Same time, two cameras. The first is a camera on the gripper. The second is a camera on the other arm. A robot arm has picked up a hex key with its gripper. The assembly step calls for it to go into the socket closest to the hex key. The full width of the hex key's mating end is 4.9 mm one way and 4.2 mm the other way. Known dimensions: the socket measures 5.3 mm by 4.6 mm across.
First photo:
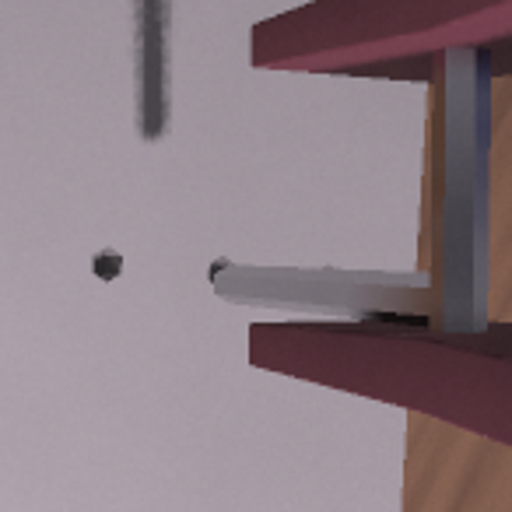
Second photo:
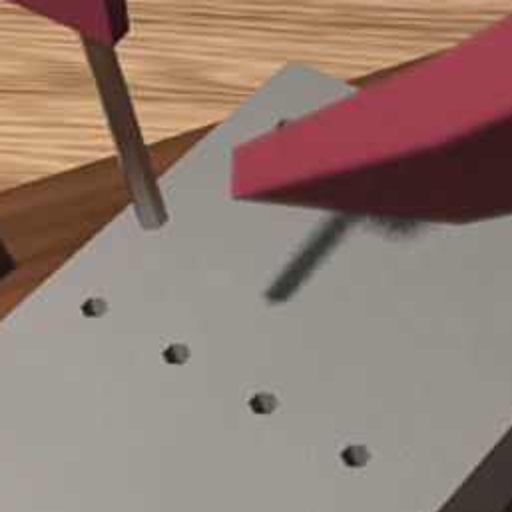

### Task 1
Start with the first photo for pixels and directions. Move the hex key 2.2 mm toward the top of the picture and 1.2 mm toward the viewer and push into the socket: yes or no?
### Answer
No. Swing the hex key's rear end 11 deg away from the viewer, pivoting on its tip. Turn it 4 deg clockwise, as seen from its rear end. Then make that move, and guide it straight in.
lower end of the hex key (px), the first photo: (229, 284)
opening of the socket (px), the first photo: (107, 264)
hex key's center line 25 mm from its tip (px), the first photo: (302, 290)
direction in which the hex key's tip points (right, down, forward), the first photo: [-0.32, -0.03, 0.95]
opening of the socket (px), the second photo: (176, 354)
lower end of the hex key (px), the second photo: (154, 221)
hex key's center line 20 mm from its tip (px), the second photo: (120, 116)
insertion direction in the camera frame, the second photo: [0.08, 0.58, 0.81]
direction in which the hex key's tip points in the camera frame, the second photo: [0.24, 0.65, 0.72]
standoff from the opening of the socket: 34.1 mm
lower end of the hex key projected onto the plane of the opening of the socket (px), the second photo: (174, 365)
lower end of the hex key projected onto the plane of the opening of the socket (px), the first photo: (114, 279)
